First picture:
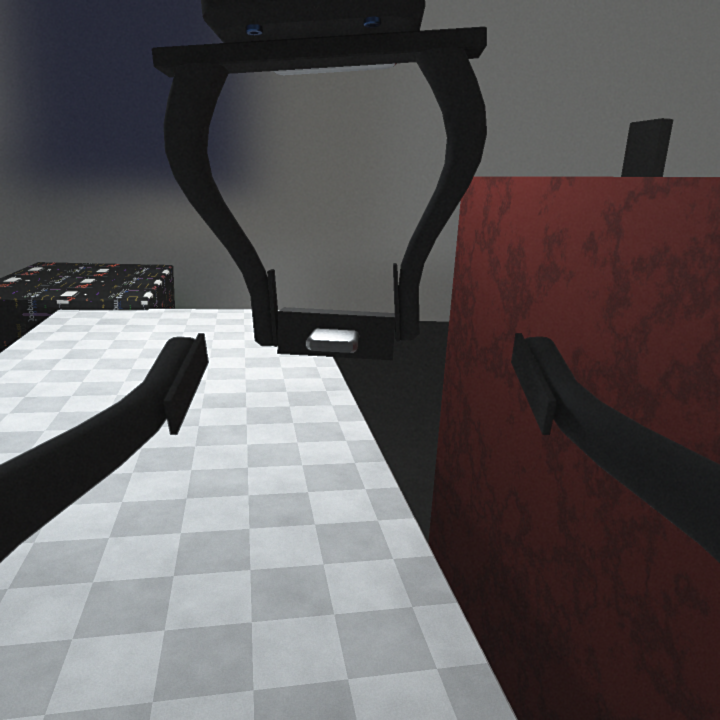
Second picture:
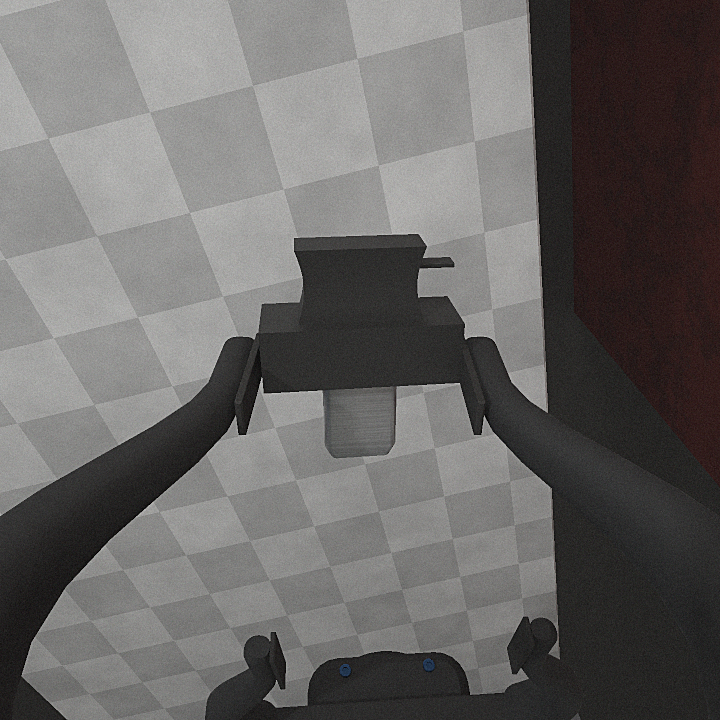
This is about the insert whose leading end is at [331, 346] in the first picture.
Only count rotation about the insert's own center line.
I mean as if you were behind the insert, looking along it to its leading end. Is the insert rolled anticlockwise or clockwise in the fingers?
Anticlockwise
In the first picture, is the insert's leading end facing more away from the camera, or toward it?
Toward
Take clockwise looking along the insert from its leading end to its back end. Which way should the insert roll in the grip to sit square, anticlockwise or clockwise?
Anticlockwise
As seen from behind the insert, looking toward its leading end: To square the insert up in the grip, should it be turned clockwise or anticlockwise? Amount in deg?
Clockwise, 6°
